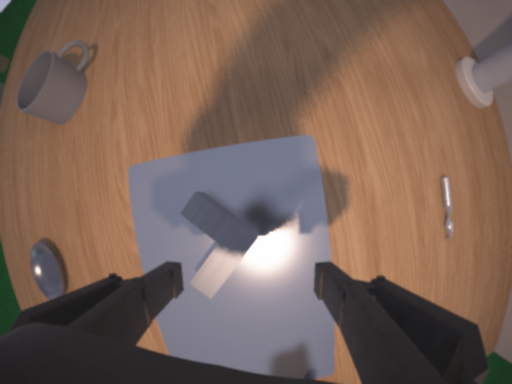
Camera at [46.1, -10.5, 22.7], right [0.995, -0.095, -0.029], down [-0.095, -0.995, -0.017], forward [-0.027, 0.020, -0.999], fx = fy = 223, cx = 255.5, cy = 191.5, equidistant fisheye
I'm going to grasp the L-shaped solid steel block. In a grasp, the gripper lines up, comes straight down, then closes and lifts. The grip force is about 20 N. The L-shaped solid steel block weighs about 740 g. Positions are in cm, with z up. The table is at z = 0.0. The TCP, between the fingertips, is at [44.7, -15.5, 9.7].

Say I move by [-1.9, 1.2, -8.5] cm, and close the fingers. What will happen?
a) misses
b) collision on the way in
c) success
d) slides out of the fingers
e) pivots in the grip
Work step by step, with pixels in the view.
Open fingertips: [192, 236] and [275, 237]
Their height above the table: 1.1 cm
Way in: clear.
The fingers overlap it by 1.9 cm from their tips.
Width at the pads: 5.1 cm
Once gripped, the pads press on it about 20° from head-on.
Weight: about 740 g
Center of mass: [219, 242], 1.4 cm horizontally from the middle of where it's gripped
The pads can hold that.
Answer: c

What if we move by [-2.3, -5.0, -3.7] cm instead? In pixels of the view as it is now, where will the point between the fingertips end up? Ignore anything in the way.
[229, 318]

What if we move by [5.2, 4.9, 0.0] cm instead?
[325, 192]
